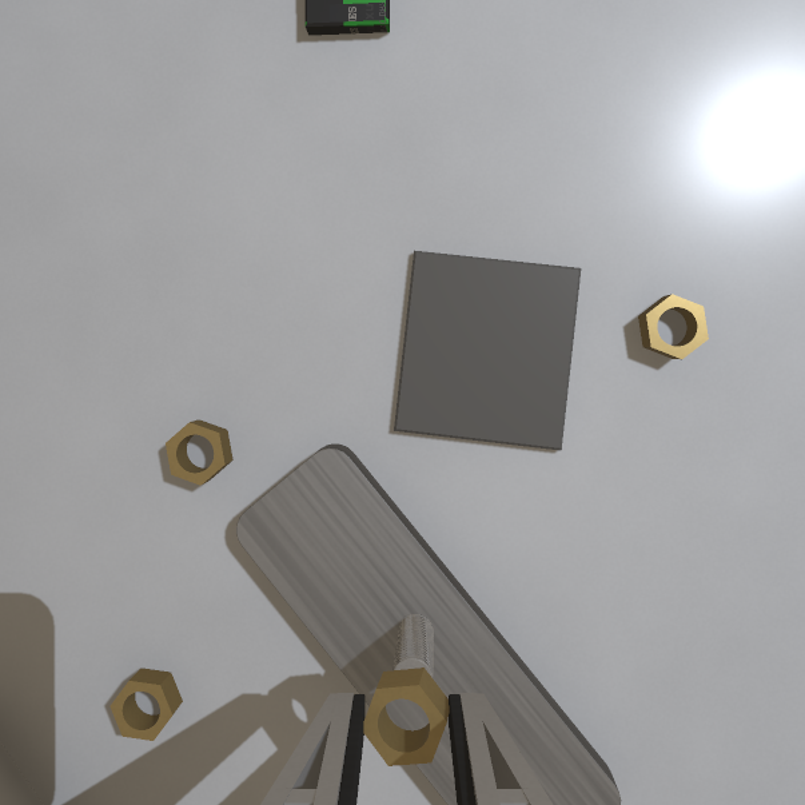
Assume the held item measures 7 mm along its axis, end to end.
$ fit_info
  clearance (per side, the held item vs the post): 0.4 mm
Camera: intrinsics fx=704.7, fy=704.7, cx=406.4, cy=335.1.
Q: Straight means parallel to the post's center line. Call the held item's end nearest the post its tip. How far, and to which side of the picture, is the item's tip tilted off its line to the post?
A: 6° to the right
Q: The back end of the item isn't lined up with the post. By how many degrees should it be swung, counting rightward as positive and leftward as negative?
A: +6°
